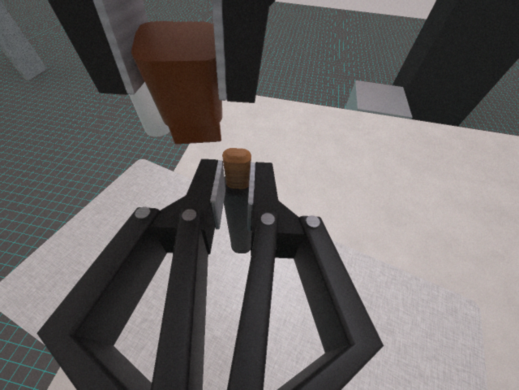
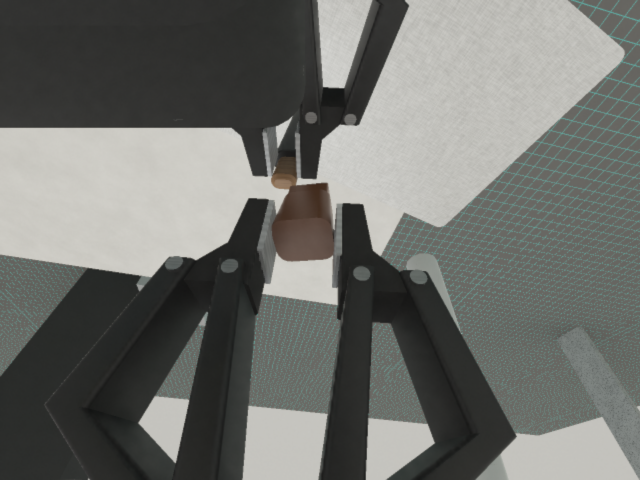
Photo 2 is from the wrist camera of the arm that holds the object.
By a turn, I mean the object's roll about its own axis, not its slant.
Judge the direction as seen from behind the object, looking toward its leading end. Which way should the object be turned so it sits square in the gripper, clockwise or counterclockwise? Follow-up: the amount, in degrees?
10.1° clockwise

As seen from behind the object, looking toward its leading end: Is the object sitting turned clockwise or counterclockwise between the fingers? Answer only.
Counterclockwise

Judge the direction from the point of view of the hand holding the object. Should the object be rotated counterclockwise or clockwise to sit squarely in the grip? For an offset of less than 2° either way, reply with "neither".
Clockwise
